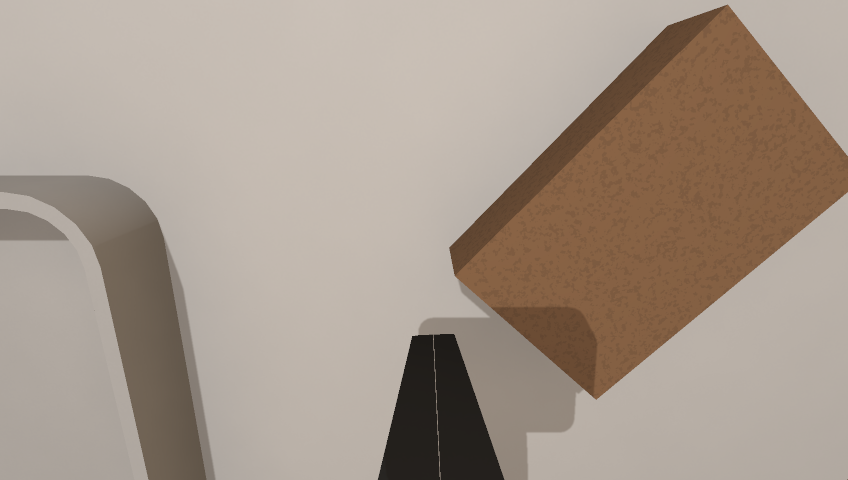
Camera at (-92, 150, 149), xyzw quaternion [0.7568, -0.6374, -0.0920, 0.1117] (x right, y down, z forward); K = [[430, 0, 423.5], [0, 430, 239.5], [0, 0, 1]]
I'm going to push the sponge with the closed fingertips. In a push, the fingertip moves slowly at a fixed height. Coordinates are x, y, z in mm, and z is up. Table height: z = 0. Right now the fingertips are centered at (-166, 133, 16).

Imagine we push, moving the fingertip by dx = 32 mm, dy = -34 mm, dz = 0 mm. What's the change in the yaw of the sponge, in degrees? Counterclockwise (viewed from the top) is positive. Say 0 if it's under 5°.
0

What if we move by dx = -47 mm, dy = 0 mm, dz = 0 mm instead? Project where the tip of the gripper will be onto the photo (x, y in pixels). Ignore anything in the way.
(411, 448)

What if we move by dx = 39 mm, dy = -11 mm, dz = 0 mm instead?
(488, 239)

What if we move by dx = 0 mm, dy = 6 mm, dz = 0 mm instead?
(415, 336)

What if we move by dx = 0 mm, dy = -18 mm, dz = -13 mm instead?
(478, 328)
